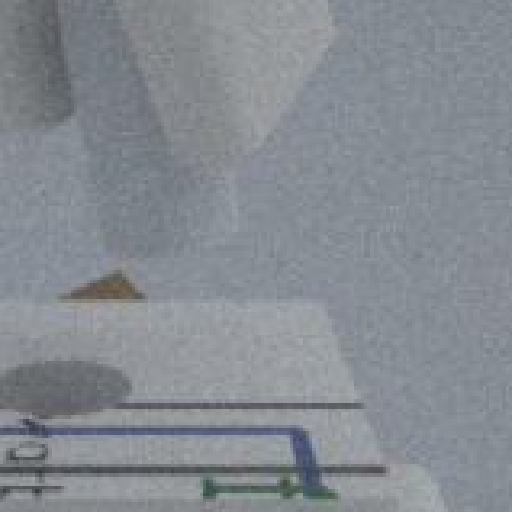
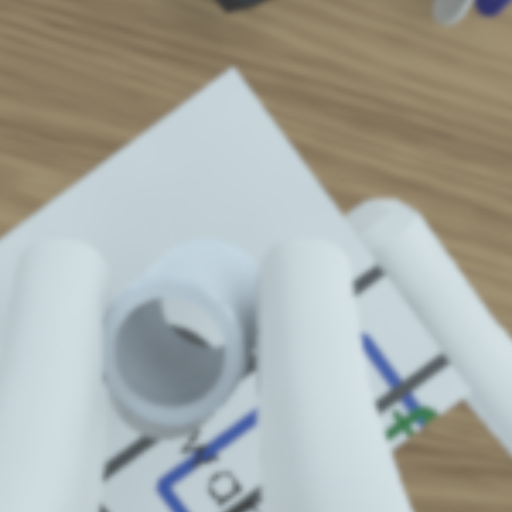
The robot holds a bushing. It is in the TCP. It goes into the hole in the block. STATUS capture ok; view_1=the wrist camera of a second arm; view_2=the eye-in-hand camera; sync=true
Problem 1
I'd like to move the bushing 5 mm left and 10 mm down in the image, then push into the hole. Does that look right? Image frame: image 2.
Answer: Not yet. Tilt the bushing's rear end 8° right and 5° up in the image, pivoting on its leading end. Then make that move, and guide it straight in.
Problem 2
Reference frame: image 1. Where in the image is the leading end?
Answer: (169, 235)
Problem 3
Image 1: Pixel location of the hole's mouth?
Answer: (61, 387)
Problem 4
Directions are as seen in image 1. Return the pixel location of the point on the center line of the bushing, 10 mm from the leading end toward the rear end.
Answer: (151, 120)
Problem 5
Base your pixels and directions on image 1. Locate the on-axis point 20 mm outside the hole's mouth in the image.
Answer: (52, 159)
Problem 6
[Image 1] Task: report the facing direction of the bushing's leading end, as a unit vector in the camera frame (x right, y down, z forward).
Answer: [0.16, 0.88, 0.46]
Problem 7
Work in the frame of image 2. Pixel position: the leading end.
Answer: (207, 301)
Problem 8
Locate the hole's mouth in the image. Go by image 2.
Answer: (165, 382)
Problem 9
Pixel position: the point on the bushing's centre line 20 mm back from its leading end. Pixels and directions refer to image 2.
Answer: (174, 345)
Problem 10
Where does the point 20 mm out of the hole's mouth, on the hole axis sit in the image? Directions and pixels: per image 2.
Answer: (158, 417)
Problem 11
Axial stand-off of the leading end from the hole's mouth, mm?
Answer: 12 mm
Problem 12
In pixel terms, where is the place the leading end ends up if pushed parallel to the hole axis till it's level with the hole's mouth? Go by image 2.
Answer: (207, 289)
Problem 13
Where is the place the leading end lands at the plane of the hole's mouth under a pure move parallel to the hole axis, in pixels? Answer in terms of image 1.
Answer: (168, 364)
